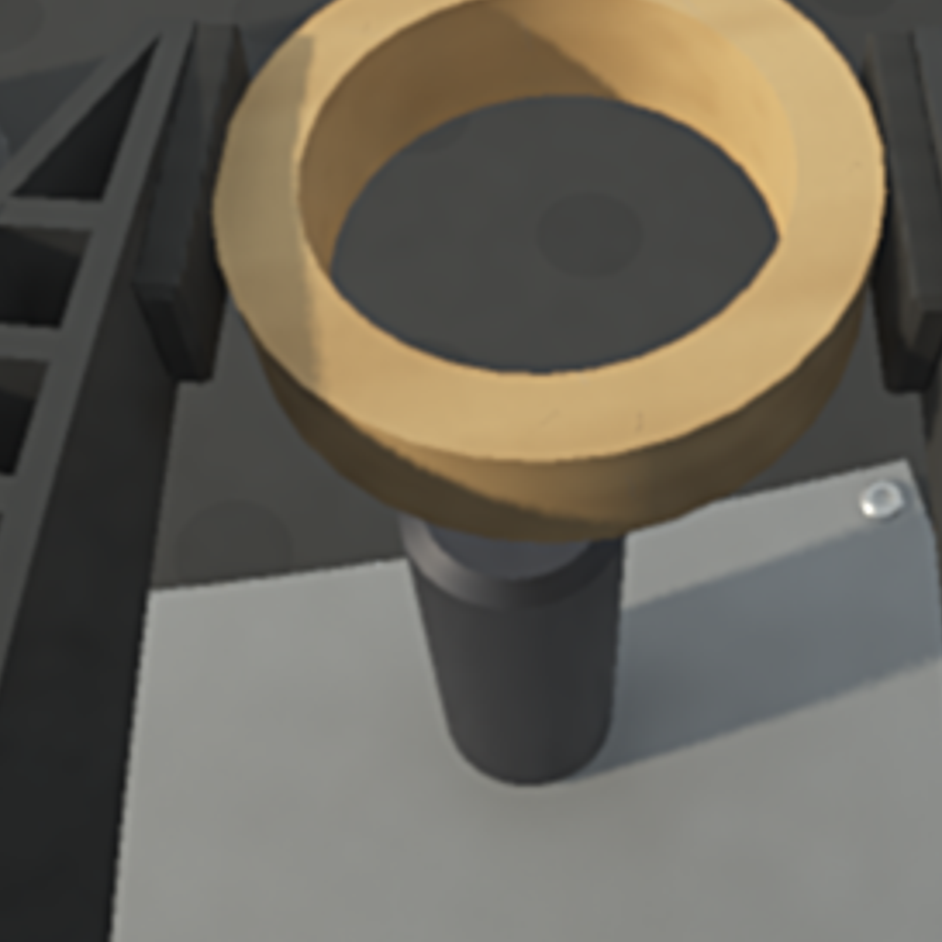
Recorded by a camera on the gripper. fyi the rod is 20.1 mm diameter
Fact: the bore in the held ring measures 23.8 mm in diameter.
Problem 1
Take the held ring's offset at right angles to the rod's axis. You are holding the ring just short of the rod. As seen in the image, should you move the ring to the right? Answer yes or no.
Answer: No
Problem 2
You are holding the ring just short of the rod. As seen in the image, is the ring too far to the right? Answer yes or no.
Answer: Yes
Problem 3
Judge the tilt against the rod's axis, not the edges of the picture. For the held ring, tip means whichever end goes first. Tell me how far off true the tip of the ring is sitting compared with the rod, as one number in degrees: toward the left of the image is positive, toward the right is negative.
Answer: -2.9°
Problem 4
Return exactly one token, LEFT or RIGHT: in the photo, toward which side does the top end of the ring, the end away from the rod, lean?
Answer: LEFT
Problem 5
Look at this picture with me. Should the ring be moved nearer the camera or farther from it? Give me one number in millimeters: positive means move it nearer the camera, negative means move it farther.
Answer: -13.3 mm
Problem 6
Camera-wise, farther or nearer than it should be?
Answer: Nearer
